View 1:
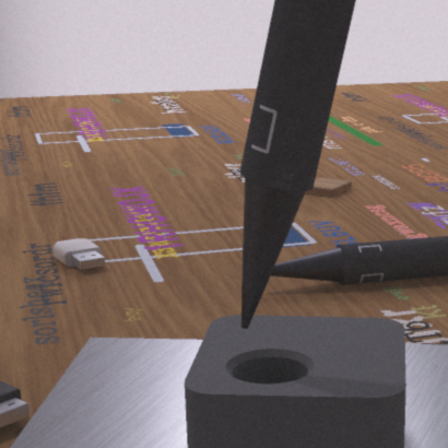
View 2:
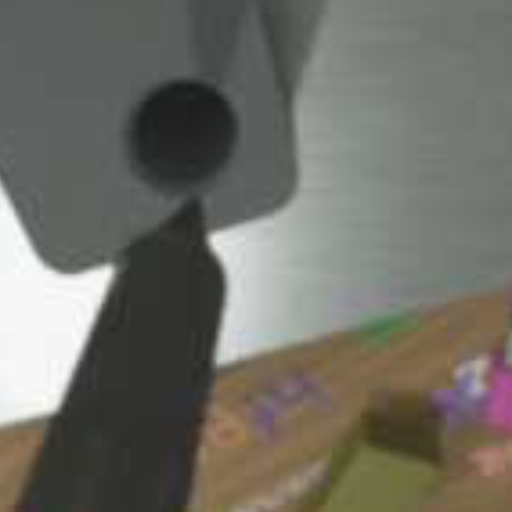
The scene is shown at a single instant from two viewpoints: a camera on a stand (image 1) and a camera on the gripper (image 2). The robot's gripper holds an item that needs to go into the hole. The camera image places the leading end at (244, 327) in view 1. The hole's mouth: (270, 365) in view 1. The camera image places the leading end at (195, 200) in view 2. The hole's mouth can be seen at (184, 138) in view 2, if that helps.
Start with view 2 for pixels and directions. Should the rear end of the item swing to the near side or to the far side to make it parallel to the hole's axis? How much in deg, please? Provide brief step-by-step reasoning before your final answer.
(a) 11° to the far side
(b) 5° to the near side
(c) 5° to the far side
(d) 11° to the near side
If it were straight, the item would be seen about 30° from end-on
It's seen about 19° from end-on
Its rear end leans 30 - 19 = 11° to the near side, so its leading end points to the far side
Answer: a
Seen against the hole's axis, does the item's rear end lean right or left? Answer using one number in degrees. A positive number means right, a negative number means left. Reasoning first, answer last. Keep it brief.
Leading end at (195, 200)
50 mm back along its center line: (161, 314)
If it were straight, that would be at (189, 374)
The difference has a component of 30.2 px left
At about 6.59 px/mm, that's 30.2 / 6.59 = 4.6 mm
Its rear end leans asin(4.6 / 50) = 5° that way, so its leading end points right
Answer: -5
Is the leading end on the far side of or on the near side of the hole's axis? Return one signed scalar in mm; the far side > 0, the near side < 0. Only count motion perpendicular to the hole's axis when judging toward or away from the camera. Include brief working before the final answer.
View 2: leading end at (195, 200), hole at (184, 138)
View 1: leading end at (244, 327), hole at (270, 365)
Let g be the gap along the axis, d the offset away from view 2's camera, and s the offset to the right in view 2
s ≈ 2.4 mm
In view 2 it looks 10.2 mm out along the axis: 0.46 g + 0.89 d - 0.01 s = 10.2
In view 1 it looks 10.1 mm out along the axis: 0.92 g + 0.18 d - 0.35 s = 10.1
Solving: g = 10.7 mm, d = 5.9 mm
Answer: 5.9
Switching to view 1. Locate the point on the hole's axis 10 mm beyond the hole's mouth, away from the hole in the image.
(269, 330)
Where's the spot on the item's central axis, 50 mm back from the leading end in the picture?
(284, 142)
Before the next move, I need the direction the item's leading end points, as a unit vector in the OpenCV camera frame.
[-0.23, 0.92, 0.31]
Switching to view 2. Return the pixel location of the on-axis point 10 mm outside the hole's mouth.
(183, 166)
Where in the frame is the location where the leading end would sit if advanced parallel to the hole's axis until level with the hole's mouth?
(196, 169)
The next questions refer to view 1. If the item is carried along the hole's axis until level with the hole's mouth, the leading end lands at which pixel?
(245, 365)
